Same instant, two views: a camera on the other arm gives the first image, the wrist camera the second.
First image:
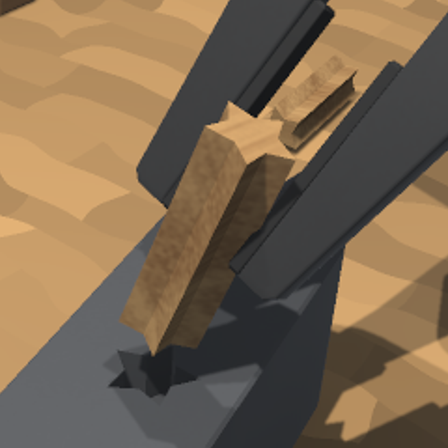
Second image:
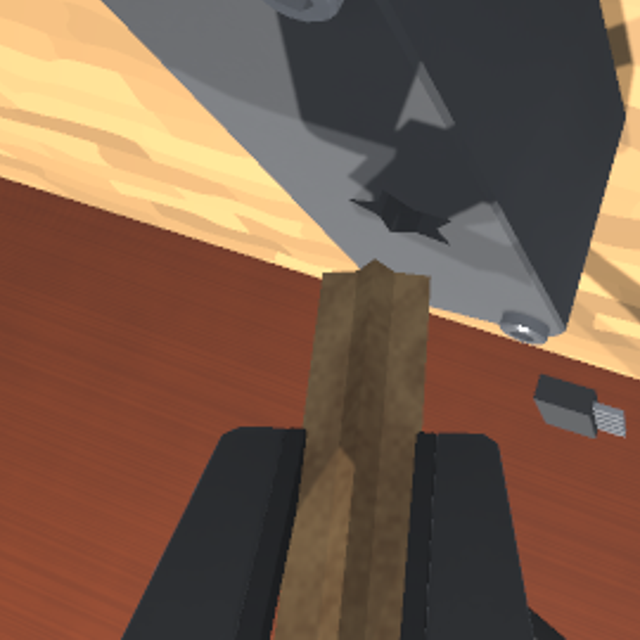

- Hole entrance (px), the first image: [151, 373]
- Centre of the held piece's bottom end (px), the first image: [159, 325]
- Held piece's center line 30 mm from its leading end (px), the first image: [238, 161]
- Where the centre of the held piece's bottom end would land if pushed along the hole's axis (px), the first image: [157, 369]

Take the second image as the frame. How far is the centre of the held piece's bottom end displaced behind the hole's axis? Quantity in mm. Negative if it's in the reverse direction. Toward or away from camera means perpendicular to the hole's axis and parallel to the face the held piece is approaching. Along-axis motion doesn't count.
-1

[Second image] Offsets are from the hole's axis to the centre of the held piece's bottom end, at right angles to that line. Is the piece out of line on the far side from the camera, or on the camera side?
On the camera side, 1 mm.
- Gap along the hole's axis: 8 mm
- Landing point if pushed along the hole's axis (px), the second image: [404, 214]

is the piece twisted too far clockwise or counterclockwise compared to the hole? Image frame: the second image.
clockwise

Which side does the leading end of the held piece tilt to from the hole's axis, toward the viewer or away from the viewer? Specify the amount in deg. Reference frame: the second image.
Away, 9 deg

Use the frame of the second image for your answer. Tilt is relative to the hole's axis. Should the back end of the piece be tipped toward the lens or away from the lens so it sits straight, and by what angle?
Away from the lens, 9°
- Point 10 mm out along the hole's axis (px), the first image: [154, 317]
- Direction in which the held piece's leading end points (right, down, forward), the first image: [-0.30, 0.63, 0.72]

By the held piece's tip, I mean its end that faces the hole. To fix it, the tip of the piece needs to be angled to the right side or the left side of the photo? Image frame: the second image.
It needs to be angled to the right side.

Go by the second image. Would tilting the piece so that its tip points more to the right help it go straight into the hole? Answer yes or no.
yes
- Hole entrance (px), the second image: [404, 218]
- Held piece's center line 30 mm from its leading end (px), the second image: [347, 606]
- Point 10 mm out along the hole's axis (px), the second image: [371, 301]
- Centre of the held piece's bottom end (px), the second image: [378, 281]

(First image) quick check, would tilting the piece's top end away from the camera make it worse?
no
